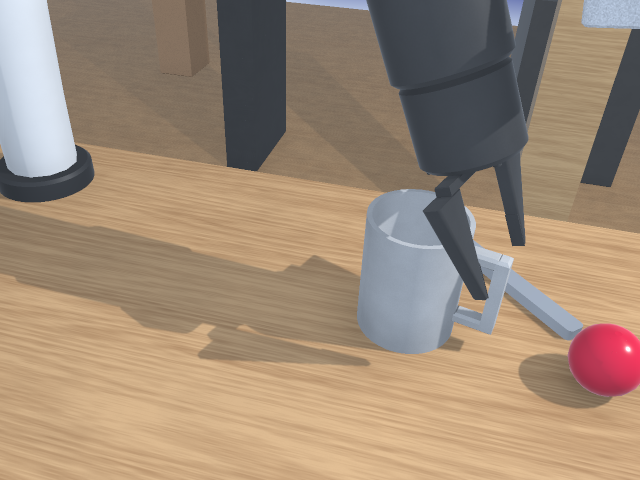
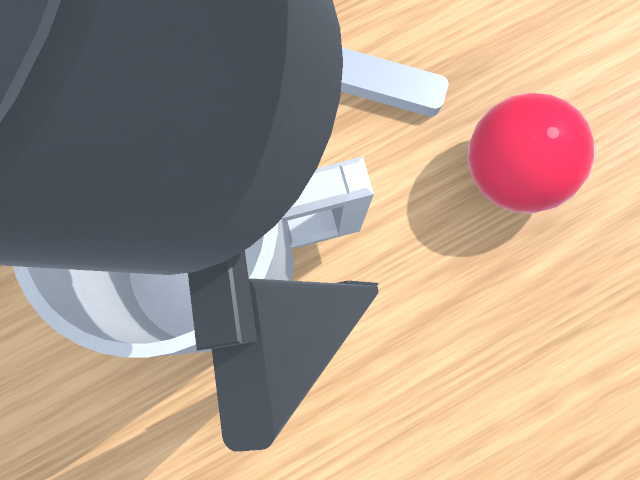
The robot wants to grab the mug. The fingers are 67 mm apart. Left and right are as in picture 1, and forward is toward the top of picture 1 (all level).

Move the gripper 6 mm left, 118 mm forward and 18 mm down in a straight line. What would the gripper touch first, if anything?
The mug
